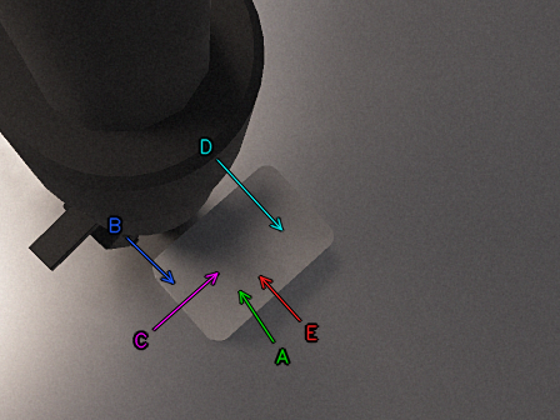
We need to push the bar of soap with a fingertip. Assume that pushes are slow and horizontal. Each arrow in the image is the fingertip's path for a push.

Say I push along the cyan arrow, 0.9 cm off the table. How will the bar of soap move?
It slides, and turns clockwise by about 40° (seen from above).
